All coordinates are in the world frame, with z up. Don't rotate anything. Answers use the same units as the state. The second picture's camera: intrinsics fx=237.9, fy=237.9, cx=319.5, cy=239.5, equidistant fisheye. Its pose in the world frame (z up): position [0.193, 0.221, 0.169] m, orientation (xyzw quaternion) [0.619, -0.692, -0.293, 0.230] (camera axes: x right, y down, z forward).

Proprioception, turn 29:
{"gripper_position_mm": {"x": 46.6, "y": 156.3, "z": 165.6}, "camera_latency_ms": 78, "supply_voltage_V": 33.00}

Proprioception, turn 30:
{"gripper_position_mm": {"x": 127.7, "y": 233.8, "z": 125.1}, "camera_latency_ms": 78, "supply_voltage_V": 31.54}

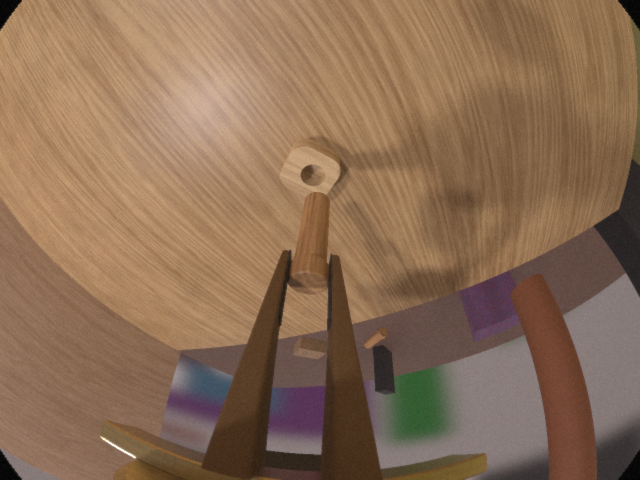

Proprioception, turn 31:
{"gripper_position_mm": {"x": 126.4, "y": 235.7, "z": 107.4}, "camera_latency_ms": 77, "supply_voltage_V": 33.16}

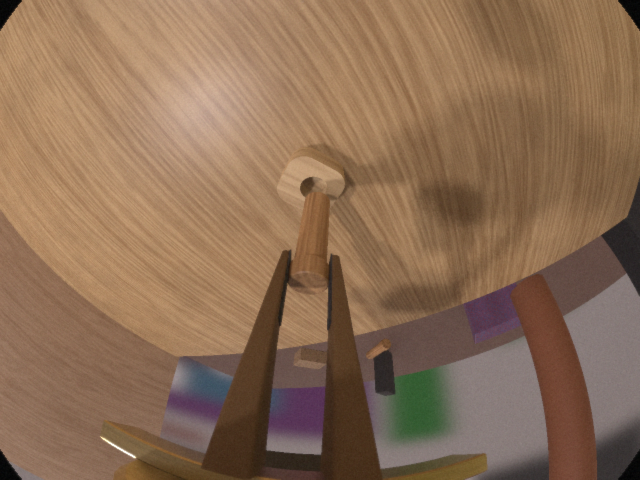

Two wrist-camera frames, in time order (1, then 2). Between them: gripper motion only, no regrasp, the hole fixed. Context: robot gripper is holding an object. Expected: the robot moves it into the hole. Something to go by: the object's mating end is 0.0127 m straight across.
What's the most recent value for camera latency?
77 ms
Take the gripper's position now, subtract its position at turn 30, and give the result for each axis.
{"x": -1.3, "y": 1.9, "z": -17.7}
